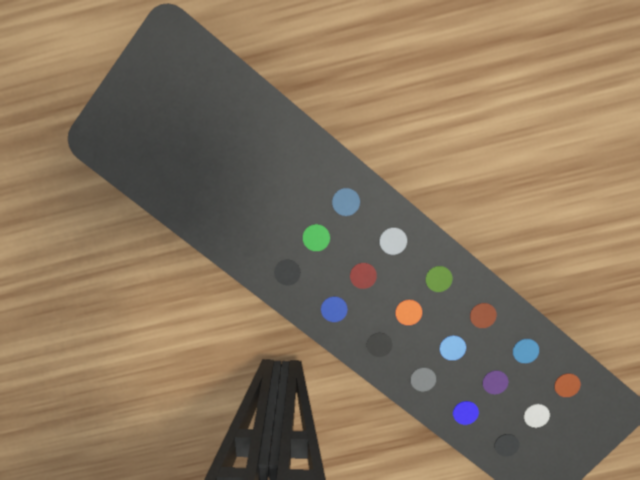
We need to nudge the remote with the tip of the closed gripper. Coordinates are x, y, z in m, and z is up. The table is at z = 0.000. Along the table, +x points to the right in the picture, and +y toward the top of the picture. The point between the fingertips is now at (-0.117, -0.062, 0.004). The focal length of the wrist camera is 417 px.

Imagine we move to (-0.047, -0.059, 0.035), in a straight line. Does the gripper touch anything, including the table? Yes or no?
Yes

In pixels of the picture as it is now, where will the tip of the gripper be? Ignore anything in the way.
(563, 418)

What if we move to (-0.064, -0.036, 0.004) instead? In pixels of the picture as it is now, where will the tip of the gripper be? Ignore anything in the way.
(456, 284)
